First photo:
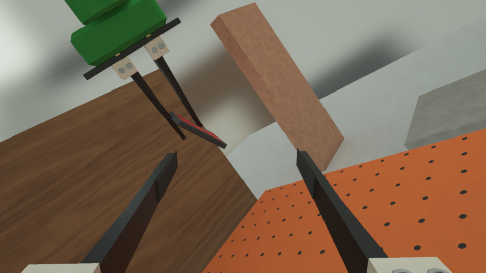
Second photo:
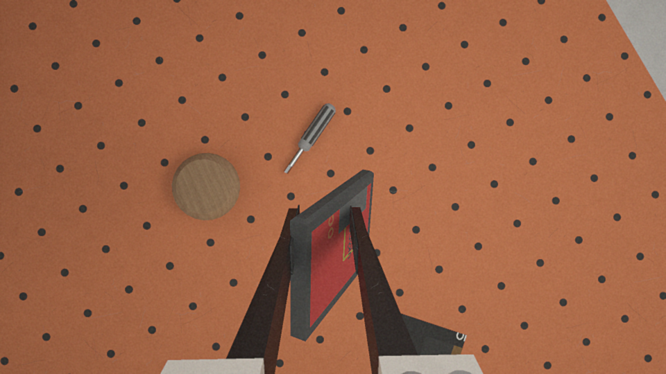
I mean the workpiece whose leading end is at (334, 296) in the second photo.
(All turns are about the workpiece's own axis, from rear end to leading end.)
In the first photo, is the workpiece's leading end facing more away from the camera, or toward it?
Toward
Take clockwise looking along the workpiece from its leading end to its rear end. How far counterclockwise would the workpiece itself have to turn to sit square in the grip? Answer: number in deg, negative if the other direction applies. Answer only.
-27
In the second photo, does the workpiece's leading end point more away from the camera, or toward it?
Away
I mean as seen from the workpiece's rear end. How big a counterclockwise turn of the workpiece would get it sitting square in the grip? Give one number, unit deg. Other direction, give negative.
+27
